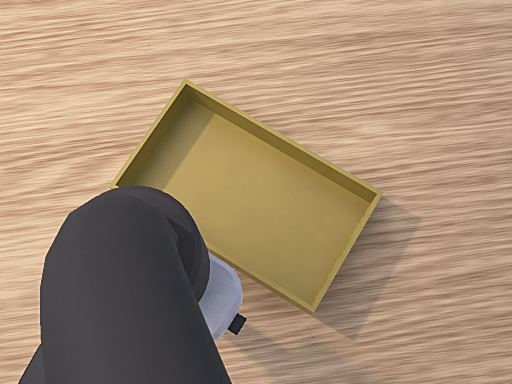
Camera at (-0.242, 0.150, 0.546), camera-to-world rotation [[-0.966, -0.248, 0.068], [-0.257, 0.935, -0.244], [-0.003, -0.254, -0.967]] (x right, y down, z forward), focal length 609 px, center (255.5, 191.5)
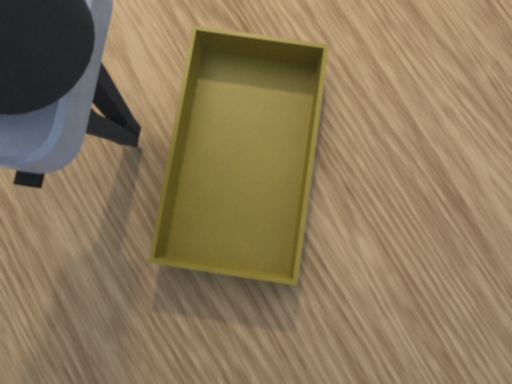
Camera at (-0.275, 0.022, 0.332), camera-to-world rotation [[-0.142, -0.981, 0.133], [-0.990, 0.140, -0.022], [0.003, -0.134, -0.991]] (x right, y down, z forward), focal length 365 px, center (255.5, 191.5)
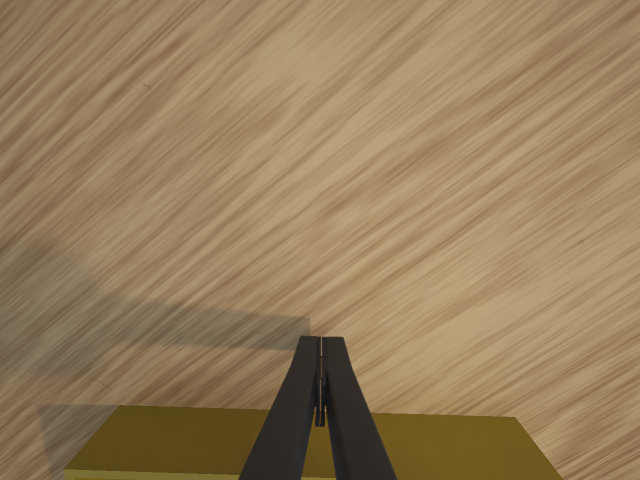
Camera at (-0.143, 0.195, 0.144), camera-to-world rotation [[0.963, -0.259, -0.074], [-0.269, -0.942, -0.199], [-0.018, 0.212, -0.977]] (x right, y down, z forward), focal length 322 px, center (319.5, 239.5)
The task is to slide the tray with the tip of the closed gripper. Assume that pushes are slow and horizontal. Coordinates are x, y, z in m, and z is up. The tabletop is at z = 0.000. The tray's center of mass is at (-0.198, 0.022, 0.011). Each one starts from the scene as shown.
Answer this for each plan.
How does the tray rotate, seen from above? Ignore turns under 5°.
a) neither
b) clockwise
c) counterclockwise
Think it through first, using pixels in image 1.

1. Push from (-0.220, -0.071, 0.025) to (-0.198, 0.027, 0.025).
Center of mass: (246, 196)
Path: (295, 103) to (245, 198)
Looking along the push, its line passes 0.001 m left of the center of mass.
That leaves almost no lever to turn it.
Answer: a

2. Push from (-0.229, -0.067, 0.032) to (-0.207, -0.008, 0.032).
Center of mass: (246, 196)
Path: (304, 108) to (264, 161)
Looking along the push, its line passes 0.002 m right of the center of mass.
That leaves almost no lever to turn it.
Answer: a

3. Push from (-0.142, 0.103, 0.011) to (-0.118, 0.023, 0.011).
Center of mass: (246, 196)
Path: (160, 267) to (161, 176)
Looking along the push, its line passes 0.077 m left of the center of mass.
Pushing on the left turns it clockwise.
Answer: b

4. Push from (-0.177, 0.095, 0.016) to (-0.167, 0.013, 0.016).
Center of mass: (246, 196)
Path: (201, 268) to (215, 178)
Looking along the push, its line passes 0.030 m left of the center of mass.
Pushing on the left turns it clockwise.
Answer: b

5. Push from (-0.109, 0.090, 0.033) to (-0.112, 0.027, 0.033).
Center of mass: (246, 196)
Path: (124, 239) to (149, 171)
Looking along the push, its line passes 0.086 m left of the center of mass.
Pushing on the left turns it clockwise.
Answer: b

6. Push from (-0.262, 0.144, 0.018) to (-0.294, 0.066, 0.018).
Center of mass: (246, 196)
Path: (282, 350) to (340, 270)
Looking along the push, its line passes 0.106 m right of the center of mass.
Pushing on the right turns it counterclockwise.
Answer: c

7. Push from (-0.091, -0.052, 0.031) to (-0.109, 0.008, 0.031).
Center of mass: (246, 196)
Path: (154, 87) to (153, 151)
Looking along the push, its line passes 0.082 m right of the center of mass.
Pushing on the right turns it counterclockwise.
Answer: c

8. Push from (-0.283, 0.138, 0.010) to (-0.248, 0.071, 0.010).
Center of mass: (246, 196)
Path: (307, 350) to (287, 263)
Looking along the push, its line passes 0.022 m right of the center of mass.
Pushing on the right turns it counterclockwise.
Answer: c
